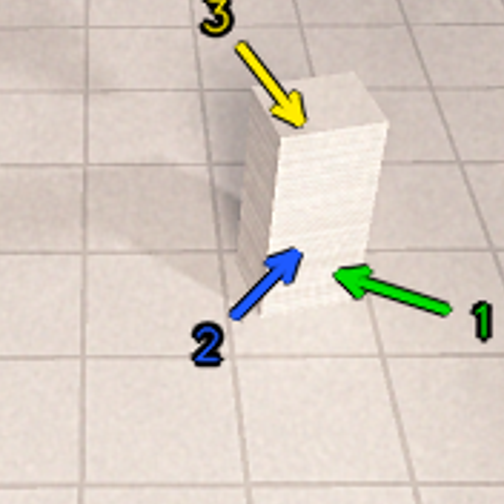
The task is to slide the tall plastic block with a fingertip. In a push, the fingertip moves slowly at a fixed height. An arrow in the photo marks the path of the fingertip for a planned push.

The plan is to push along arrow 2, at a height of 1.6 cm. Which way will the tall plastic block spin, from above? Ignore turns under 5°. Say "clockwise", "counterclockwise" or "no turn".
no turn
